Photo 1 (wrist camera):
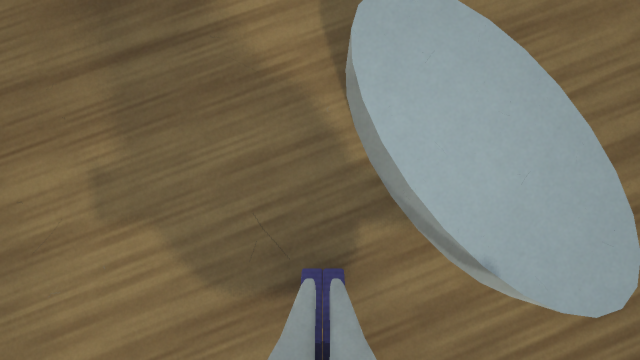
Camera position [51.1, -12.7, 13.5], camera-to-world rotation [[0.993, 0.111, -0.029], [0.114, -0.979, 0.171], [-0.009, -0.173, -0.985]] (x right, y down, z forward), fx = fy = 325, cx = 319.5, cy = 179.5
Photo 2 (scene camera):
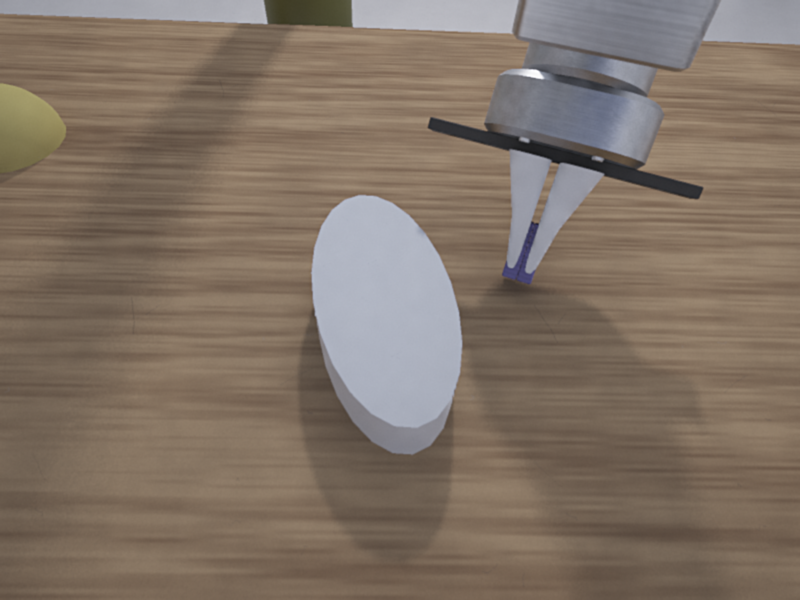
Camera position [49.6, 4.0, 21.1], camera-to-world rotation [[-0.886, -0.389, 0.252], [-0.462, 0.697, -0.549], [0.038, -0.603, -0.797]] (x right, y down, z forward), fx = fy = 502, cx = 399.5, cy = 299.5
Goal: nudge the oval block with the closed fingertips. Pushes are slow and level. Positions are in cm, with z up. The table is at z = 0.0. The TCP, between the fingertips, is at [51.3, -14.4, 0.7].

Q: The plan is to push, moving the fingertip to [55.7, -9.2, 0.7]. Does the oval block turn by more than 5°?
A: No.

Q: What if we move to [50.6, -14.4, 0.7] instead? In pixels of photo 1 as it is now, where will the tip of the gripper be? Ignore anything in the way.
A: [305, 281]
